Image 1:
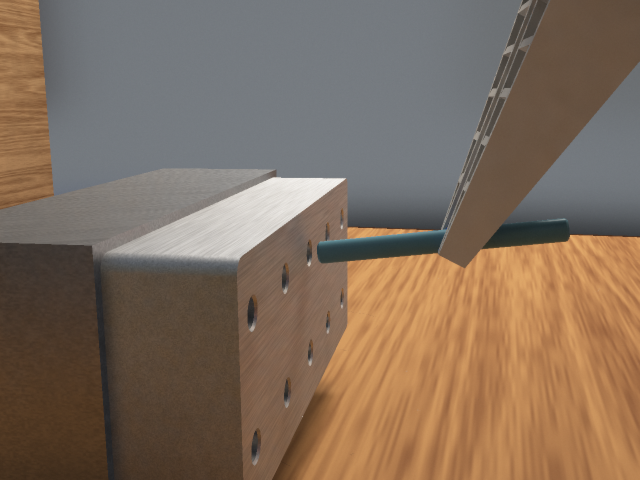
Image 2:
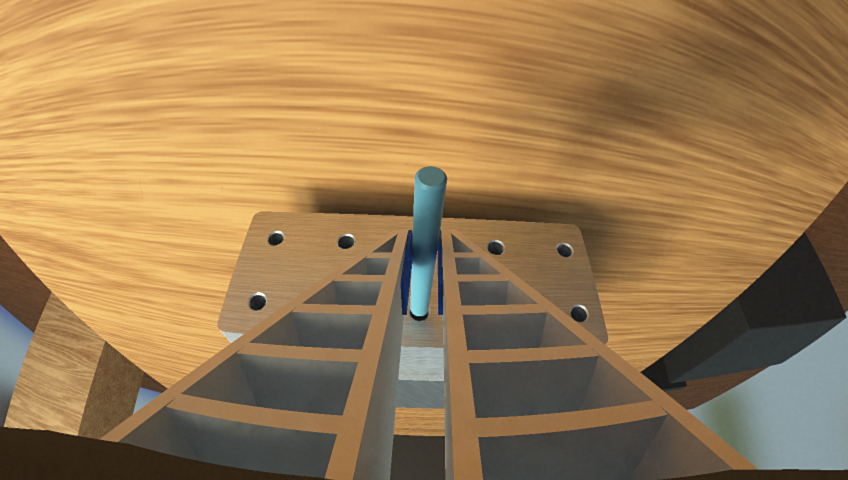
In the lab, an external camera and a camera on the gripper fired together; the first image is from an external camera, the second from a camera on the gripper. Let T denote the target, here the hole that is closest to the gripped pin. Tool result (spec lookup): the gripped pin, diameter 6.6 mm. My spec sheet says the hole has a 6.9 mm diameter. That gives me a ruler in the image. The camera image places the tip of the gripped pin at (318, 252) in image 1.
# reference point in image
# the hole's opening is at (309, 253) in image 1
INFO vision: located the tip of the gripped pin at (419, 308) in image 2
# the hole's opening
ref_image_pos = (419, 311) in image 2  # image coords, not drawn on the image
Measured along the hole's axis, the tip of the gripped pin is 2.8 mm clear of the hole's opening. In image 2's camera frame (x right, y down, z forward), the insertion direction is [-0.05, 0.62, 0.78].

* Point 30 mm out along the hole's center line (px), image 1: (410, 256)
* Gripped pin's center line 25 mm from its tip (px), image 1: (402, 245)
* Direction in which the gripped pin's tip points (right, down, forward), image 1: [-0.97, 0.09, 0.20]
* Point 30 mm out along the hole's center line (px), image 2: (423, 264)
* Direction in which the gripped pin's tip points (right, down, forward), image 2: [-0.04, 0.52, 0.85]
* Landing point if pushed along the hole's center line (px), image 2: (419, 312)
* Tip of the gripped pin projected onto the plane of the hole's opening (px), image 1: (309, 252)

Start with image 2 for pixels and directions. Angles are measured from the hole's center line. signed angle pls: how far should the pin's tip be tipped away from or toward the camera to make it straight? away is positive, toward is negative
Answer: -7.1°

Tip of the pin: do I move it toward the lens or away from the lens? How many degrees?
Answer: Toward the lens, 7.1°

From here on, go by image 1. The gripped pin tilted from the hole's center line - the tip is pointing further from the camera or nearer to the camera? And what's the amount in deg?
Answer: 1.5 degrees further
